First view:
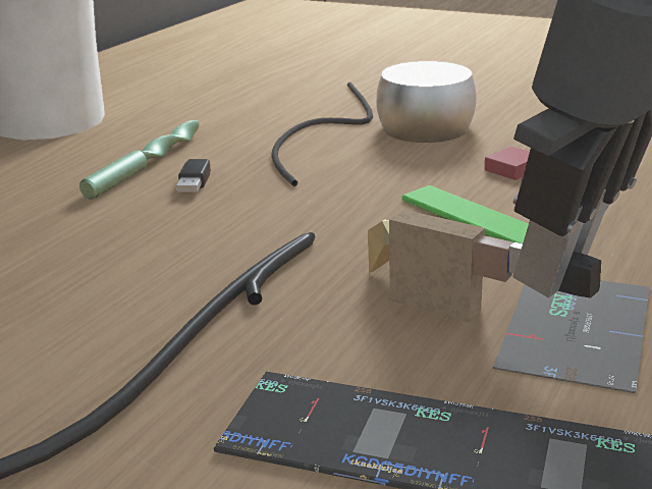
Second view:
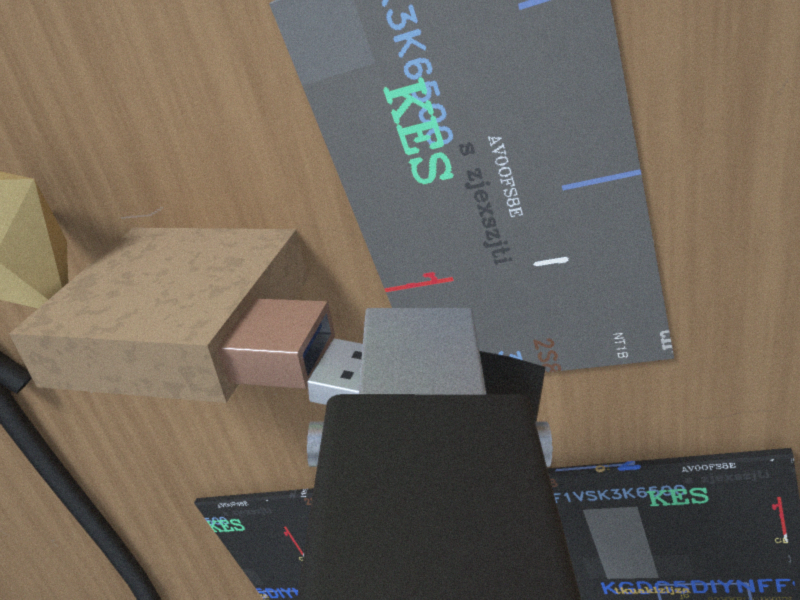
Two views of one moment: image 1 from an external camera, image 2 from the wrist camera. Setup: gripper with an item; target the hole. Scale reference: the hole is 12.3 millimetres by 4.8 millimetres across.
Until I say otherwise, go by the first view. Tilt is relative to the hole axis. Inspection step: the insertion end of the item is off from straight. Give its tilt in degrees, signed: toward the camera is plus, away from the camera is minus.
-7°
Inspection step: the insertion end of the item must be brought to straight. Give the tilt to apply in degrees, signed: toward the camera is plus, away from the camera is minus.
7°
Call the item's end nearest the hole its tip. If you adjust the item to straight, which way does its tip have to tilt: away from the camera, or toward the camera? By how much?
Toward the camera, 7 degrees
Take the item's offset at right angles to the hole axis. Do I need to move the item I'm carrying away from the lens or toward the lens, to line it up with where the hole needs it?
I need to move it away from the lens.
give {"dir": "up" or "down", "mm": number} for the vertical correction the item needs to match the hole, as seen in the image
{"dir": "down", "mm": 2}
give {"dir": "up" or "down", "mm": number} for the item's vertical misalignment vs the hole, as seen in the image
{"dir": "up", "mm": 2}
